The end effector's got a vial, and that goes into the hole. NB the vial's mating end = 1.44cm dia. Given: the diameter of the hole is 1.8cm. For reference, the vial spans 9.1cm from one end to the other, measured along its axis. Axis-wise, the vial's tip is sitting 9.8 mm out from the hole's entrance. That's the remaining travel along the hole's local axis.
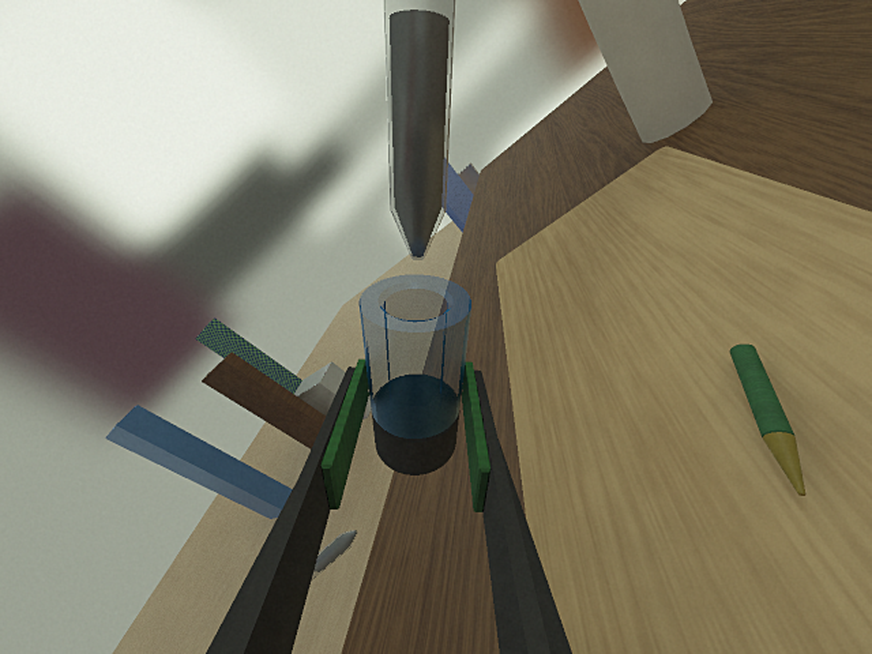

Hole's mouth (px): [415, 299]

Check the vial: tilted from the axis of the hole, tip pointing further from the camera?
No

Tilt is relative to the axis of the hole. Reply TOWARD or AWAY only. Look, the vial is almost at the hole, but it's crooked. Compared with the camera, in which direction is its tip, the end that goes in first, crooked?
TOWARD
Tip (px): [417, 258]
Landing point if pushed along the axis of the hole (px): [417, 289]
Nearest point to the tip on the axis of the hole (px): [415, 267]
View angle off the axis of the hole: 59°
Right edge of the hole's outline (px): [447, 299]
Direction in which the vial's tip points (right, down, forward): [-0.03, 0.87, 0.49]
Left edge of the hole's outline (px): [383, 299]

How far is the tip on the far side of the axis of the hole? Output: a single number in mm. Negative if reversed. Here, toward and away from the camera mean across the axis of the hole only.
5.7
